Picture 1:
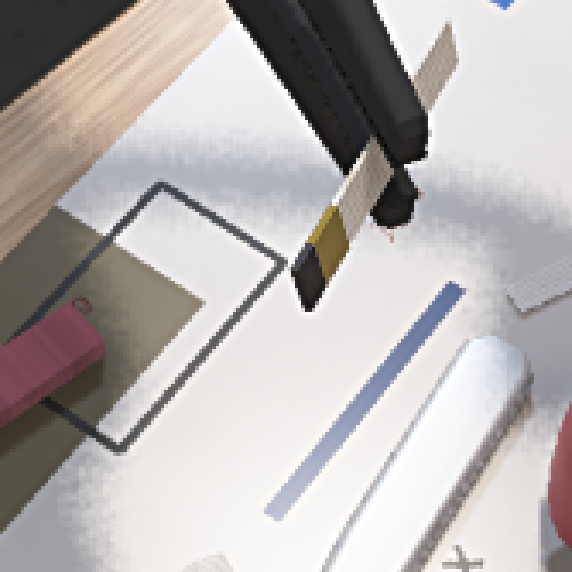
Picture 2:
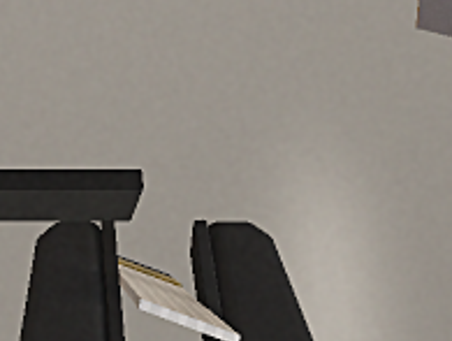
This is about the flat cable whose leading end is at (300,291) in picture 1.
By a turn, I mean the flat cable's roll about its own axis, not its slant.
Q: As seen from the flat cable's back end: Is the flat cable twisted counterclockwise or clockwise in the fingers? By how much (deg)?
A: 19° clockwise
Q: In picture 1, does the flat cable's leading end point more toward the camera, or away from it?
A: toward
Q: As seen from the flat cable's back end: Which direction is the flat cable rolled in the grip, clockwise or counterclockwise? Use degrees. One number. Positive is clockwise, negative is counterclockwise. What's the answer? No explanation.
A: 19
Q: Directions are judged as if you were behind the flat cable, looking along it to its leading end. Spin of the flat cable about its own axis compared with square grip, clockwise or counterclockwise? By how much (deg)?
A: 19° clockwise
